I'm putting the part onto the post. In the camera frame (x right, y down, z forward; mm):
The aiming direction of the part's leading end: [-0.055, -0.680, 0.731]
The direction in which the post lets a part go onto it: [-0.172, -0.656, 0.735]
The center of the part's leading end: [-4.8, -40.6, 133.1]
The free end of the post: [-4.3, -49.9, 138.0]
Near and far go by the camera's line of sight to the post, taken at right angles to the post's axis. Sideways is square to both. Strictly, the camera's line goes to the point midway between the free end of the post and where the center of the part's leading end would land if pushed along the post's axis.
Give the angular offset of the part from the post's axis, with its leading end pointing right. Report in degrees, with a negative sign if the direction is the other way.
7

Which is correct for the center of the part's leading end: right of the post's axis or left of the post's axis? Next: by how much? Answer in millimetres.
Left, 3.2 mm

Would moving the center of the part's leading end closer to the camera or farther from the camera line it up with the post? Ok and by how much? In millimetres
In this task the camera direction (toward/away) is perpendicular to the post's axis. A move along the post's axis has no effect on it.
Closer, 2.8 mm
